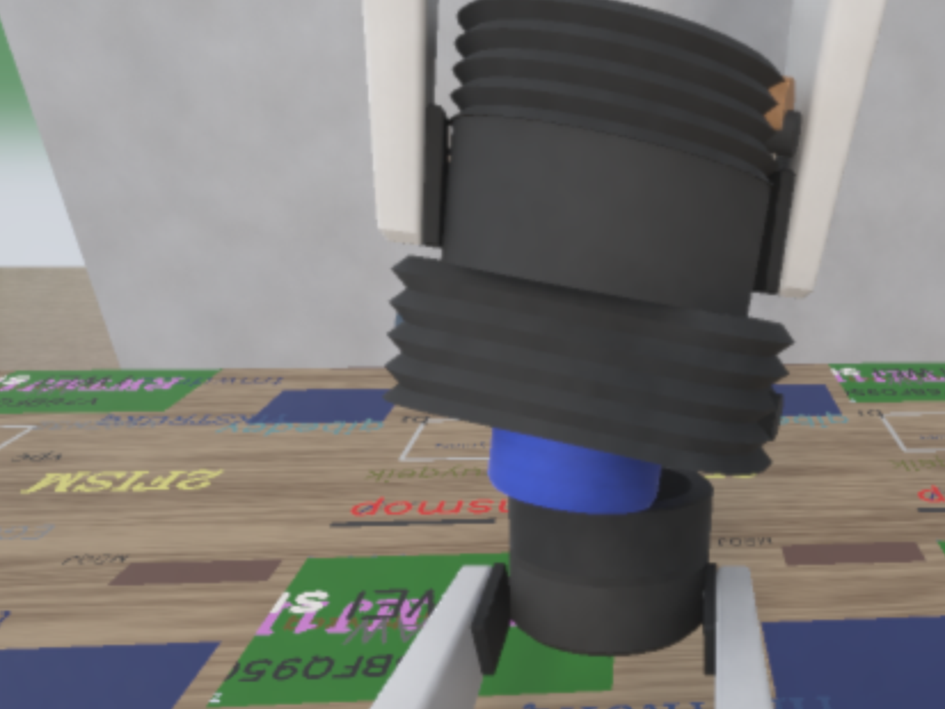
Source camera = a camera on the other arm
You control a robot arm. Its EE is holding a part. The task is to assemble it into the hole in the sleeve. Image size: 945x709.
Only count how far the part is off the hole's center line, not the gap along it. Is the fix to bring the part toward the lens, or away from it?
Away from the lens, 11.5 mm.

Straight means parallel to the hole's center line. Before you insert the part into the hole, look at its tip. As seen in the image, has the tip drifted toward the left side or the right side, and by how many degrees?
The left side, 7 degrees

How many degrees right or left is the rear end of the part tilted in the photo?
7° right.

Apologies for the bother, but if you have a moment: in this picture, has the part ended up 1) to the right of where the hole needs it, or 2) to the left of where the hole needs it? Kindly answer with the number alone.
2

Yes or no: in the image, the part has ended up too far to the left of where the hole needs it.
Yes

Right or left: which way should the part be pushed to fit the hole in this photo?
It should be pushed to the right.

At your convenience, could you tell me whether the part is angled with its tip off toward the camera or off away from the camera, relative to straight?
Toward

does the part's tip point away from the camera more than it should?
no
